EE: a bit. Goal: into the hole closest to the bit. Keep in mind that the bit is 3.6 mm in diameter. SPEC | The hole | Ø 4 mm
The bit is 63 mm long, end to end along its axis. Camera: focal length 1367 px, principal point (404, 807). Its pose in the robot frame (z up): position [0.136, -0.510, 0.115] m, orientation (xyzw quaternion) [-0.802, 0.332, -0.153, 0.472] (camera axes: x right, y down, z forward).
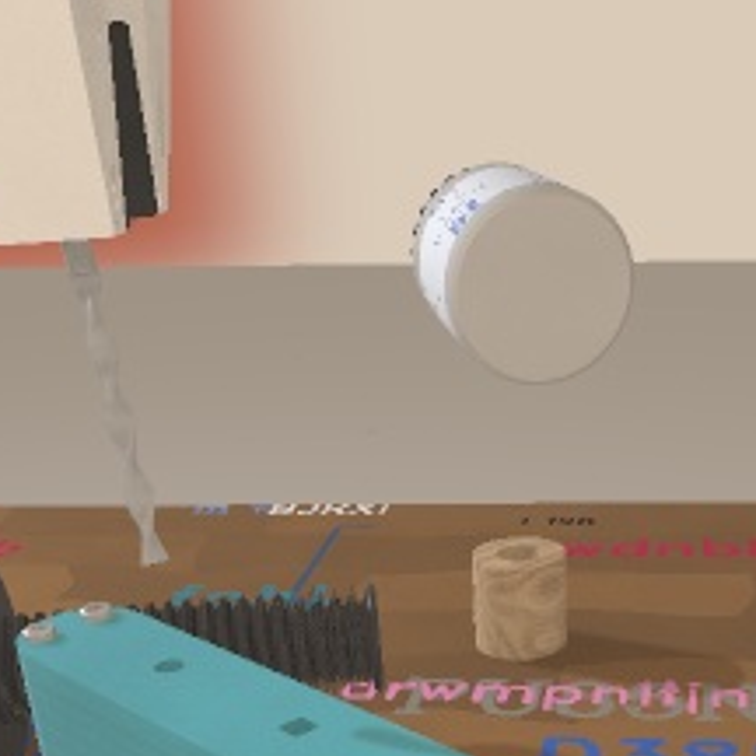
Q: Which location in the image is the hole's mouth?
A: (169, 666)
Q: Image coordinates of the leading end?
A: (156, 563)
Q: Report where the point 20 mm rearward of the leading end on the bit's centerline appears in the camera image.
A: (115, 400)
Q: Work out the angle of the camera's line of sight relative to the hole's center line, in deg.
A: 66 deg
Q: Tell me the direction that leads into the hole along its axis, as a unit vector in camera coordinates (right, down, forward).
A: [0.07, 0.86, 0.51]
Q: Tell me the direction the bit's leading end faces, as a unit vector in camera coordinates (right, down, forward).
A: [0.22, 0.96, 0.16]
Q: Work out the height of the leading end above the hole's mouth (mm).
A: 15 mm
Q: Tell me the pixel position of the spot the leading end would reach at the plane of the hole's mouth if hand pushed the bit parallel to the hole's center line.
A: (175, 674)
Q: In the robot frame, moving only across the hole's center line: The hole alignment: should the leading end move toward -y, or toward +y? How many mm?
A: +y, 3 mm
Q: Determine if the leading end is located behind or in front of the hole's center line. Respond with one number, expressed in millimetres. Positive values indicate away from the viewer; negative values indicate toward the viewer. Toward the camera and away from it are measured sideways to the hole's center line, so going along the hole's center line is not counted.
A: -3
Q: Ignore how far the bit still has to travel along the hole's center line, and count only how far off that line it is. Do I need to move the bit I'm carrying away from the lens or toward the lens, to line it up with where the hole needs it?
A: I need to move it away from the lens.
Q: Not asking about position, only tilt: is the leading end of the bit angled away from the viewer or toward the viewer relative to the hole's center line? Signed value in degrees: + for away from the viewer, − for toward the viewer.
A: -22
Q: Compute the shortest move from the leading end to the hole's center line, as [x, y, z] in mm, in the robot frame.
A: [1.1, 2.8, 0.0]
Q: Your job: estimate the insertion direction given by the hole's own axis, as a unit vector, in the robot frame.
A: [0.00, 0.00, -1.00]
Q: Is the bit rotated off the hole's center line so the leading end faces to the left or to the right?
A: Right
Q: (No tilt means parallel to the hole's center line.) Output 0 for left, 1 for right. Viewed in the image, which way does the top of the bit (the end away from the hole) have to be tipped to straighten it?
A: 1
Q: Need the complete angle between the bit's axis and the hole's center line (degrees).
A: 23 deg
